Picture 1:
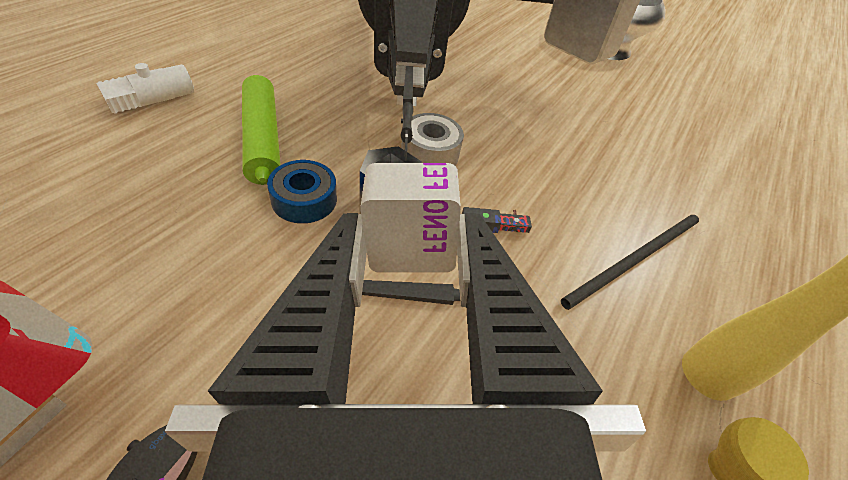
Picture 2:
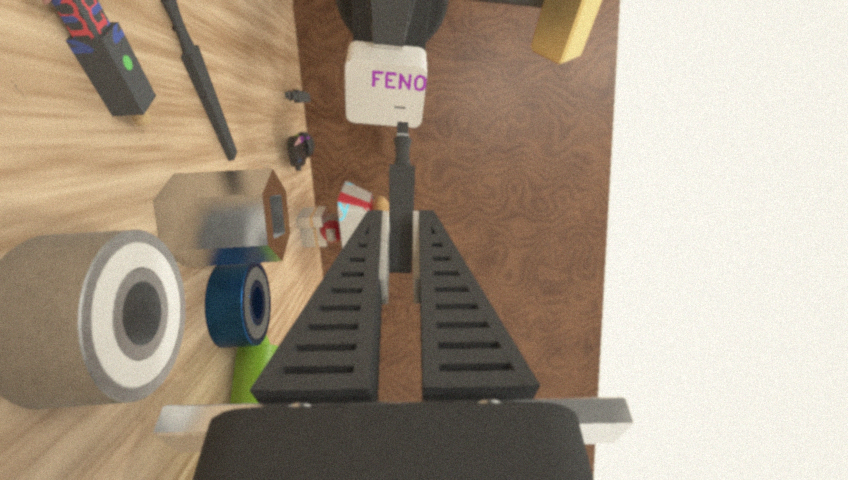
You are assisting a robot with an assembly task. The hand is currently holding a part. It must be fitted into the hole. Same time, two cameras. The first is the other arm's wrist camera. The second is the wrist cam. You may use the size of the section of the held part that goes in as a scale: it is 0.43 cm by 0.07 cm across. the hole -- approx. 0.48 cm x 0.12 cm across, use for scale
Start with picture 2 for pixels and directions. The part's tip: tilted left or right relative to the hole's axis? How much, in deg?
0°

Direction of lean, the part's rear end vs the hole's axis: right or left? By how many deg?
0°

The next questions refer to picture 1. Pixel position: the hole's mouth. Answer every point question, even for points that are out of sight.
(397, 187)

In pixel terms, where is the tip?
(405, 156)

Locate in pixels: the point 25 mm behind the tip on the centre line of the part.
(407, 114)

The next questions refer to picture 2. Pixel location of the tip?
(402, 122)

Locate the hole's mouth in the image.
(399, 107)

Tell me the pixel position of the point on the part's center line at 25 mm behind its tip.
(402, 163)

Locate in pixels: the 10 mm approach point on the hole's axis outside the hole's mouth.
(399, 121)

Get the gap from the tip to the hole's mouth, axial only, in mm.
14.2

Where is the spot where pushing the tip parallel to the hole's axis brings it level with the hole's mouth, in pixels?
(403, 102)

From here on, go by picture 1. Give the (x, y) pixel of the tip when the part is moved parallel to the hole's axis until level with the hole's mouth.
(404, 184)

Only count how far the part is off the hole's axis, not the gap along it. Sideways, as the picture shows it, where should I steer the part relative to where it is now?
Further left

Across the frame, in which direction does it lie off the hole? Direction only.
right
